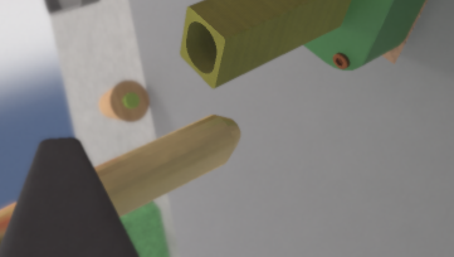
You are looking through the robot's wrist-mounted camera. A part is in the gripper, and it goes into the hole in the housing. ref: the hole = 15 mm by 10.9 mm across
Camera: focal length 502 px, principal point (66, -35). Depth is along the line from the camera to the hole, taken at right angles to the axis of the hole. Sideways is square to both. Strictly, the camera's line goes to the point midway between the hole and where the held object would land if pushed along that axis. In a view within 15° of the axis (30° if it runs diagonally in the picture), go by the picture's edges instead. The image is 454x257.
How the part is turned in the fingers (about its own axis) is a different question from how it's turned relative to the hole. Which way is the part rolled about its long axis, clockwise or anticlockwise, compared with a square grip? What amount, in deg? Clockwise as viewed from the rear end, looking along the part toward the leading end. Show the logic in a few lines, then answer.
Across its leading end, its midline runs from (223, 124) to (239, 141)
Square in the fingers, that would run from (223, 124) to (239, 141)
So it's rolled about 0°
Answer: 0 degrees
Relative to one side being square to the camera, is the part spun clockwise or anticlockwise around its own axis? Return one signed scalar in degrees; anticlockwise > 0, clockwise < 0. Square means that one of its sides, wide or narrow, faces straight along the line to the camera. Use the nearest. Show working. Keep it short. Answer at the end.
Across its leading end, its midline runs from (223, 124) to (239, 141)
Square to the camera, that would run from (225, 122) to (236, 143)
So it's rolled about 26° anticlockwise
Answer: +26
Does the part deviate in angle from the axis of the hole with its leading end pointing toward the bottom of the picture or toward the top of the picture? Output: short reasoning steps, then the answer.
Leading end at (231, 132)
30 mm back along its center line: (112, 189)
If it were straight, that would be at (111, 197)
The difference has a component of 8.0 px toward the top of the picture
At about 5.74 px/mm, that's 8.0 / 5.74 = 1.4 mm
Its rear end leans asin(1.4 / 30) = 3° that way, so its leading end points toward the bottom of the picture
Answer: Down
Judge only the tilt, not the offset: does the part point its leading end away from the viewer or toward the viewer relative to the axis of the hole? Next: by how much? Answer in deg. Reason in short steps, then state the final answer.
Leading end at (231, 132)
30 mm back along its center line: (112, 189)
If it were straight, that would be at (111, 197)
The difference has a component of 3.9 px toward the viewer
At about 1.55 px/mm, that's 3.9 / 1.55 = 2.5 mm
Its rear end leans asin(2.5 / 30) = 5° that way, so its leading end points away from the viewer
Answer: 5 degrees away
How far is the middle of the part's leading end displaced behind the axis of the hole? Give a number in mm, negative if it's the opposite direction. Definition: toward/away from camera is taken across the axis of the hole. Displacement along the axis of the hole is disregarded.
-11.3
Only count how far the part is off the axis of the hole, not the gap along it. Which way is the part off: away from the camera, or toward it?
toward
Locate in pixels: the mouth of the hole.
(200, 47)
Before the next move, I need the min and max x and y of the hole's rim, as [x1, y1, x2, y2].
[186, 21, 216, 73]
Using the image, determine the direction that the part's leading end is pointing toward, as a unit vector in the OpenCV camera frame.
[0.88, -0.22, 0.42]
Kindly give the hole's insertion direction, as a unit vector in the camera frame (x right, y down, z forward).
[0.88, -0.29, 0.36]
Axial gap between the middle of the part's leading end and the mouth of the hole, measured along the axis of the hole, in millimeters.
10.7 mm
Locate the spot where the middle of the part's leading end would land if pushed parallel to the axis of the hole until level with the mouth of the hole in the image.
(268, 112)
